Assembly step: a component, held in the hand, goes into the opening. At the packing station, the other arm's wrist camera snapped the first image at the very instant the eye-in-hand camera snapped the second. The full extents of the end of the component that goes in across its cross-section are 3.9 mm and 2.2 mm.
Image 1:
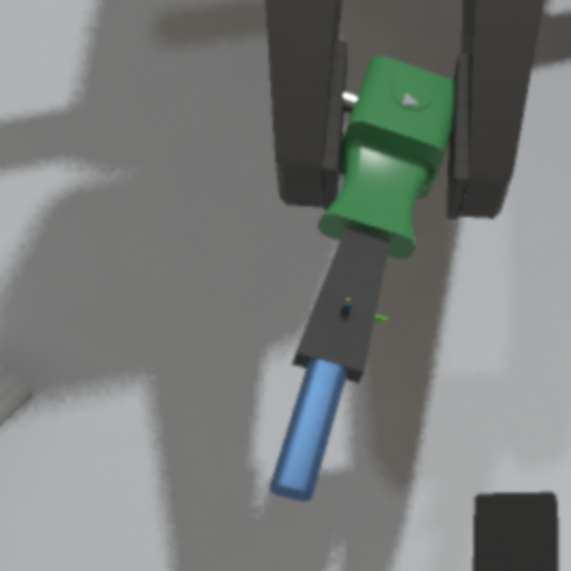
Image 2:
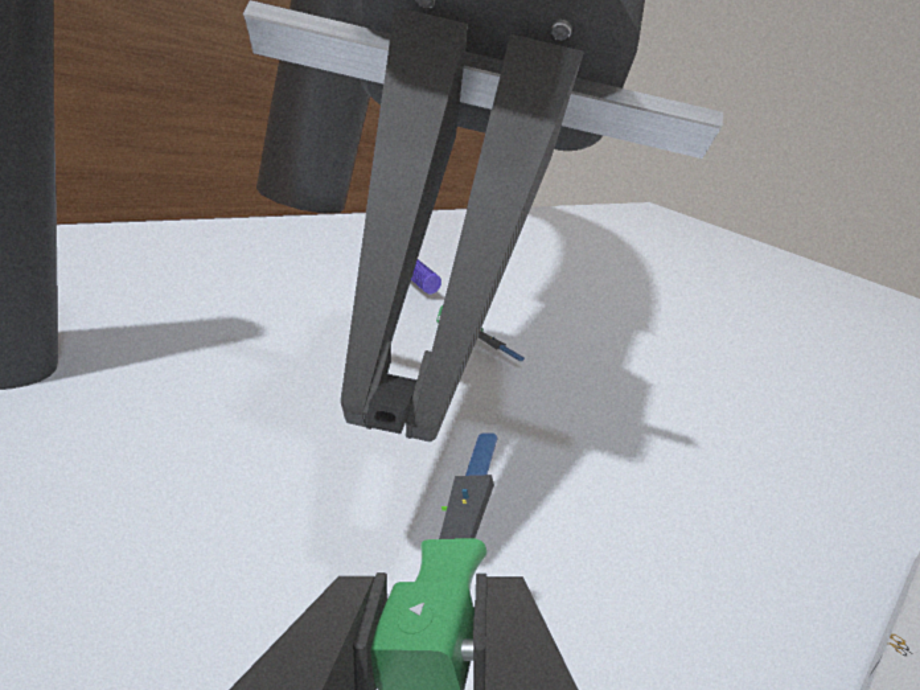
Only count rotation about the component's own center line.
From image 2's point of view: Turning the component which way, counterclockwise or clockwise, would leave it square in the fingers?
Clockwise

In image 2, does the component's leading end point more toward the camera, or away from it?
Away

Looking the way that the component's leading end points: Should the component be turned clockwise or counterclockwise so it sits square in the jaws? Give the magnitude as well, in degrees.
Clockwise, 10.5°

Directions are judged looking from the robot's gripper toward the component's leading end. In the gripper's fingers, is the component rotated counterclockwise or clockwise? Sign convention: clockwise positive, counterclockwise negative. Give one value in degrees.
-10.5
